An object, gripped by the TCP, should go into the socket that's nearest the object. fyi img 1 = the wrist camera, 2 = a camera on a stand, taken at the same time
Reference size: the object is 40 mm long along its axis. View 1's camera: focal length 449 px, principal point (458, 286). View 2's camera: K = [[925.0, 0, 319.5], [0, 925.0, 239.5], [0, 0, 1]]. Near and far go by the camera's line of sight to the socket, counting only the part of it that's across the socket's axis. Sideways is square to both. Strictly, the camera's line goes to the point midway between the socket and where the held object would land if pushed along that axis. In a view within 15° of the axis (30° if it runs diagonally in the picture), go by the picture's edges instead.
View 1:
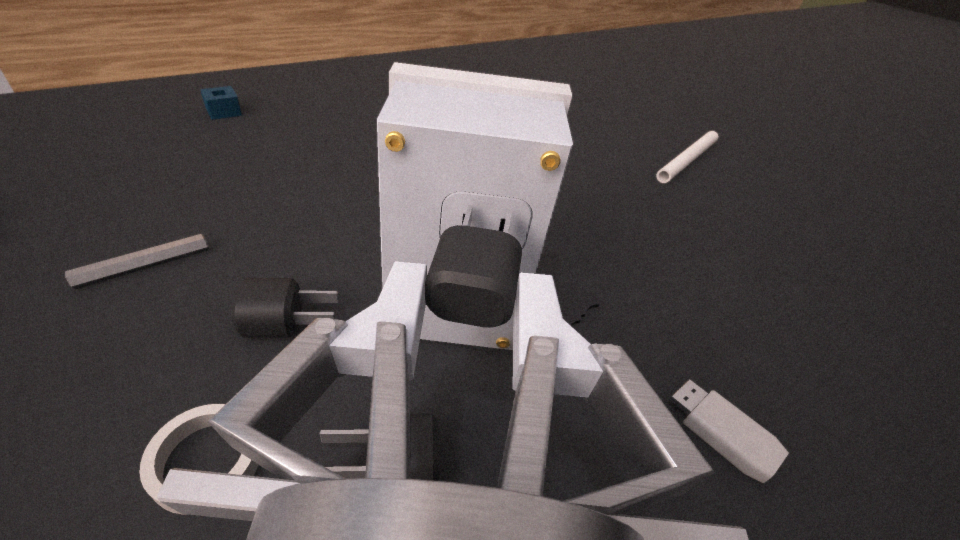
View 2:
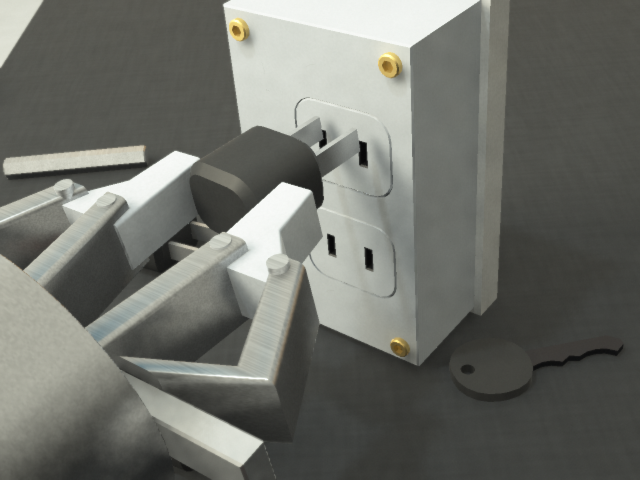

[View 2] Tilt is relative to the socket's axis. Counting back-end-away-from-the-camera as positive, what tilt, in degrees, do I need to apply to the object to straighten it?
-7 degrees
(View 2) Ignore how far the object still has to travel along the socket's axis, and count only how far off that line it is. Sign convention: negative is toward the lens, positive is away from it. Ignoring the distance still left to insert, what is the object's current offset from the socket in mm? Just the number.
-4.6
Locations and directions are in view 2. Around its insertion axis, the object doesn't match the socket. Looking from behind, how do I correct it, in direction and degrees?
Clockwise by 3°
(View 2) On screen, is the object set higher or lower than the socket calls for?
higher
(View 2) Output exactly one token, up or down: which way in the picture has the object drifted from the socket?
up
